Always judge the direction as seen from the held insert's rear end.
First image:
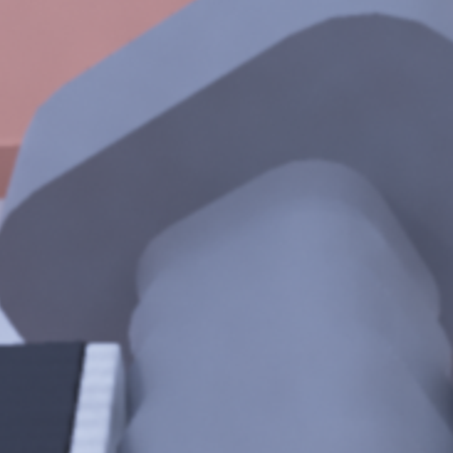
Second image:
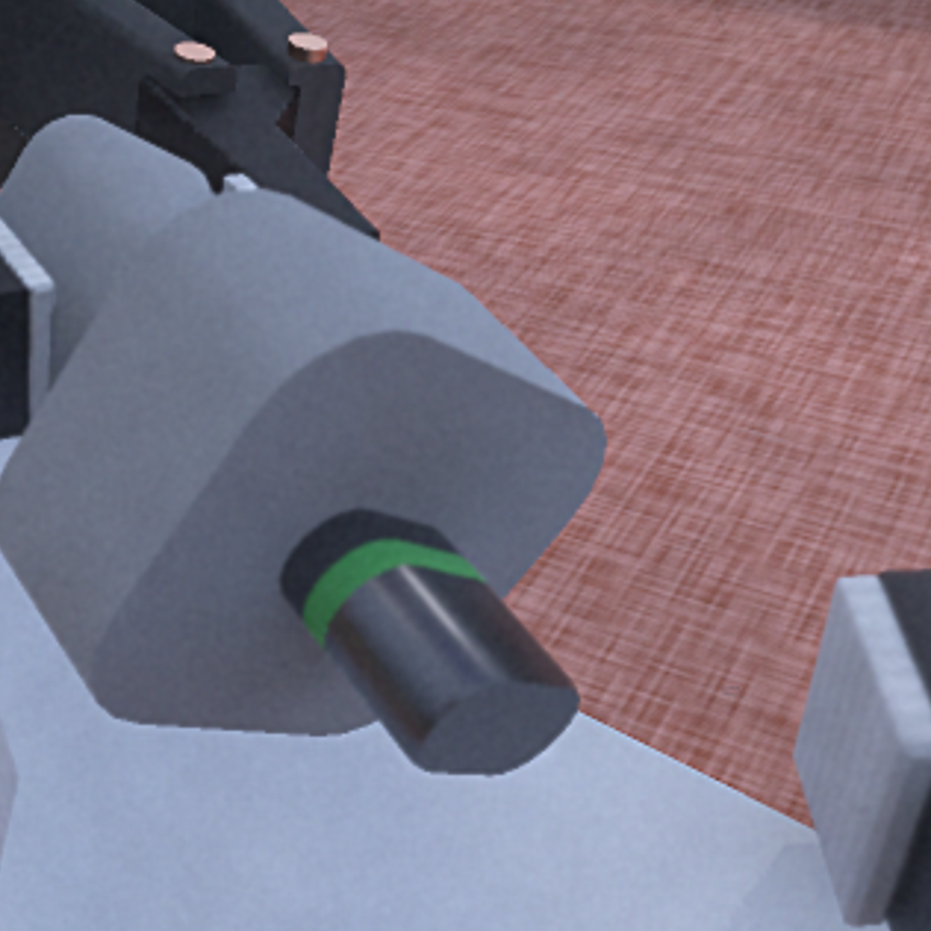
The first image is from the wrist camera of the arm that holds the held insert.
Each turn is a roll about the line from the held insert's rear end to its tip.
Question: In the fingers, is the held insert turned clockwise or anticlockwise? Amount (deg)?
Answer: anticlockwise, 29°
